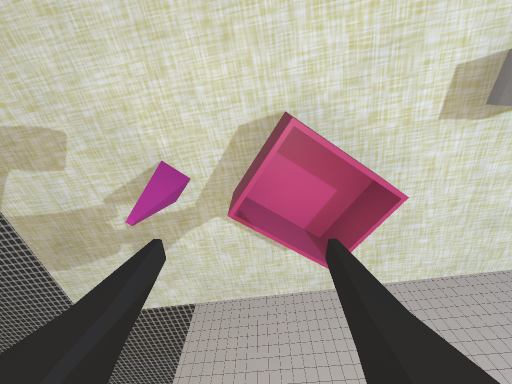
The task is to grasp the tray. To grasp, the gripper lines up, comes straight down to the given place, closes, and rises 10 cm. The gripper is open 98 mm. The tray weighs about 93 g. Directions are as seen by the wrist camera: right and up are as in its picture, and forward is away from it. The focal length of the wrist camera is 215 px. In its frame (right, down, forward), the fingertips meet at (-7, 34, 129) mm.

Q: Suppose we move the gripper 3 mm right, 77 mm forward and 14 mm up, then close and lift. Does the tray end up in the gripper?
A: Yes

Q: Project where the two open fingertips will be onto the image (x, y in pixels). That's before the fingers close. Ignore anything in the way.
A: (201, 213) and (303, 212)
